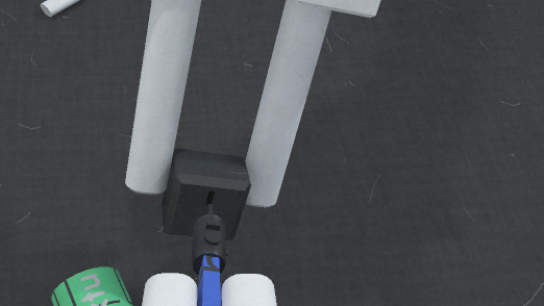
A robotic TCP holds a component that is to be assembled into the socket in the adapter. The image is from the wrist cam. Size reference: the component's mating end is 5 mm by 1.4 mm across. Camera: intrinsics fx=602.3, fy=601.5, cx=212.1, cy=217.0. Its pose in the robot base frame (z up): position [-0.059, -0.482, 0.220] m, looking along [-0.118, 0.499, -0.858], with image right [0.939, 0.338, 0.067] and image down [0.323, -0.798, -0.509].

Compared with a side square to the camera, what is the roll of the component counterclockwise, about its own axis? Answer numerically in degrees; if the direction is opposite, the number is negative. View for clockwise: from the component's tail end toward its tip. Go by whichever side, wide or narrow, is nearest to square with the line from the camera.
-11
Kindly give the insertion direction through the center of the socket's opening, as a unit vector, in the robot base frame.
[-0.39, 0.86, -0.33]
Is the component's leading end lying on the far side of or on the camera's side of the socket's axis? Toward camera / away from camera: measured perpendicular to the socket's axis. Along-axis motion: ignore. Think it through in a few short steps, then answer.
Tip at (209, 209), socket at (210, 198)
Gap along the axis ≈ 7.8 mm
Pushed straight in, it lands at (207, 194)
Its miss has a component of 4.7 px towards the camera
Scale that way ≈ 2.46 px/mm
Offset = 4.7 / 2.46 = 1.9 mm
=> Camera's side
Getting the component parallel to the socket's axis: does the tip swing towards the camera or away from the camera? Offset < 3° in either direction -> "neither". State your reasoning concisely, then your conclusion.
Tip at (209, 209)
30 mm back along its center line: (208, 282)
If it were straight, that would be at (219, 280)
The difference has a component of 0.6 px away from the camera
At about 2.56 px/mm, that's 0.6 / 2.56 = 0.2 mm
Its tail end leans asin(0.2 / 30) = 0° that way
=> neither
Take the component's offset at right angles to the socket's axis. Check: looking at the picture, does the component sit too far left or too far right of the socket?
Too far left
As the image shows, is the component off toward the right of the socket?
No
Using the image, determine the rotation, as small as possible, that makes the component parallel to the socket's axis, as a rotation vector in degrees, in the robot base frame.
[-2, 1, 5]
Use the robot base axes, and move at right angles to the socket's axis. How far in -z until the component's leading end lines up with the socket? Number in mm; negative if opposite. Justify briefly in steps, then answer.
Move right ≈ 0.8 mm, along [0.88, 0.45, 0.14]
Move away from the camera ≈ 1.9 mm, along [0.27, -0.24, -0.93]
z: 0.8 × 0.14 + 1.9 × -0.93 = -1.7 mm
=> 1.7
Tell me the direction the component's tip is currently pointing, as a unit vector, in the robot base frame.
[-0.30, 0.90, -0.31]
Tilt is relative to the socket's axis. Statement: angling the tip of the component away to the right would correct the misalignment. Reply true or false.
false
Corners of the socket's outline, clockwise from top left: (209, 191), (215, 191), (211, 205), (205, 205)
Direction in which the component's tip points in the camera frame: [0.00, -0.66, 0.75]
